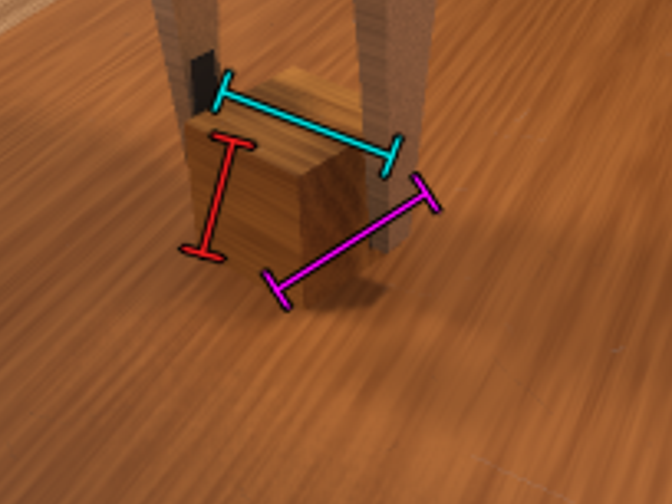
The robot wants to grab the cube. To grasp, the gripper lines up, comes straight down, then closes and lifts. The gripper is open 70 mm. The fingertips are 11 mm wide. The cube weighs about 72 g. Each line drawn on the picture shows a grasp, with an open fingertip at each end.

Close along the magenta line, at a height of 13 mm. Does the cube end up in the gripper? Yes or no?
Yes
